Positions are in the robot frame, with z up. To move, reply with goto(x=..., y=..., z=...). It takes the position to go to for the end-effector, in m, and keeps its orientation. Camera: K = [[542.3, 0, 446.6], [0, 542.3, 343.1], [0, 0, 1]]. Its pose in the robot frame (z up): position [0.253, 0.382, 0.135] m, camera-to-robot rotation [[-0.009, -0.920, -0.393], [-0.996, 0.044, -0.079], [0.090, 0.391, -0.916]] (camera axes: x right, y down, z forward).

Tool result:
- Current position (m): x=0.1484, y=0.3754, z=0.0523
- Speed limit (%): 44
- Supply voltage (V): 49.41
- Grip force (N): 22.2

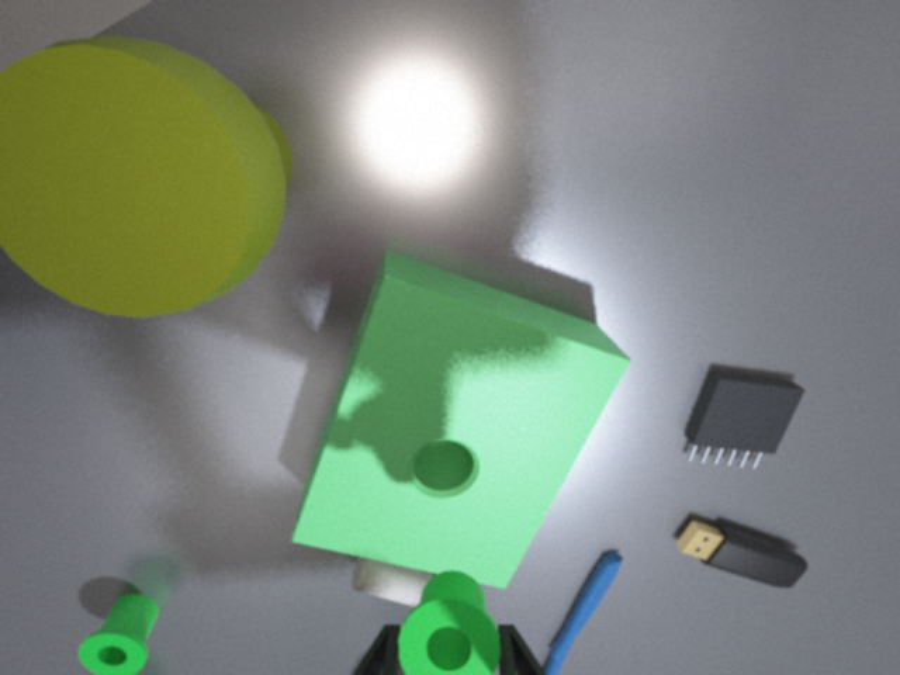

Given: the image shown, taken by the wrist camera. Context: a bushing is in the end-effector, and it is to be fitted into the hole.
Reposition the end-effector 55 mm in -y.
goto(x=0.1484, y=0.3204, z=0.0523)

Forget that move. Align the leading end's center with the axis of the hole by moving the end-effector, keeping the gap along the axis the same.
goto(x=0.1622, y=0.3744, z=0.0523)
